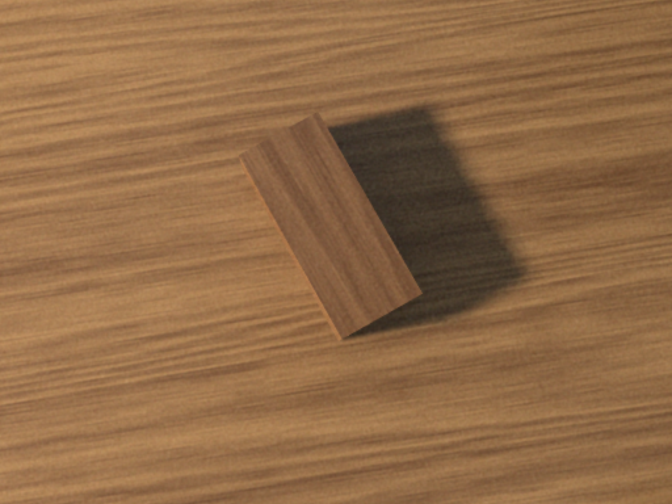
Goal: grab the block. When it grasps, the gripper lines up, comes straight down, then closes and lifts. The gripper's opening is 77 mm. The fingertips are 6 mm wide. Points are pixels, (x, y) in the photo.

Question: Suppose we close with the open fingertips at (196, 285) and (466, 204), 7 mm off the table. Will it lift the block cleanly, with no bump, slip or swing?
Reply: Yes.
